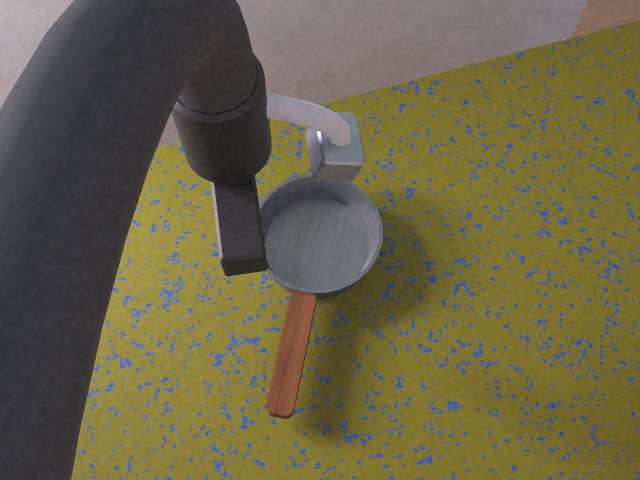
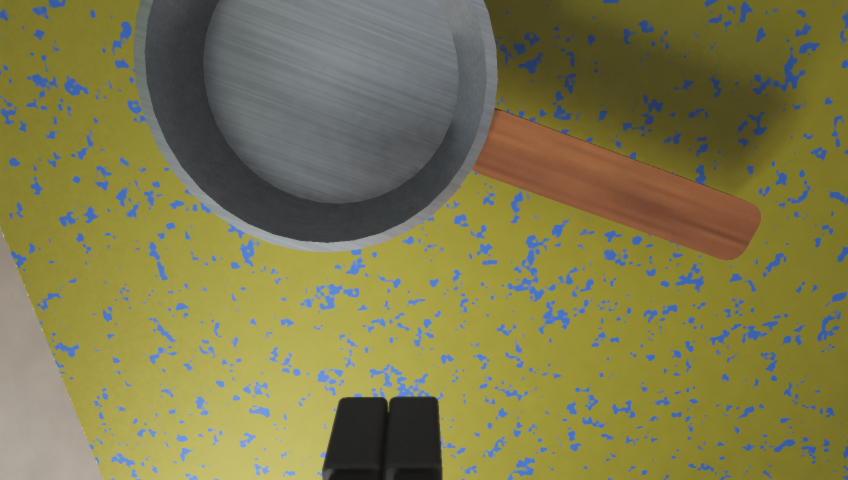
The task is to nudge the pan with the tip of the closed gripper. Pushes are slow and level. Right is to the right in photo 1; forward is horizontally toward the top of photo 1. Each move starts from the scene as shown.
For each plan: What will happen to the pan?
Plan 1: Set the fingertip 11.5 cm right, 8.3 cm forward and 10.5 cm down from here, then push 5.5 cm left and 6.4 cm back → It slides, and turns clockwise by about 20° (seen from above).
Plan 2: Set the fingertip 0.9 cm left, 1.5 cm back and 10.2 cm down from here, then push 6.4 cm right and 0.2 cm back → It slides, and turns counterclockwise by about 25° (seen from above).
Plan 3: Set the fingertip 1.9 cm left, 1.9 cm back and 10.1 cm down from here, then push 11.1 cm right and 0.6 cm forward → It slides, and turns counterclockwise by about 45° (seen from above).
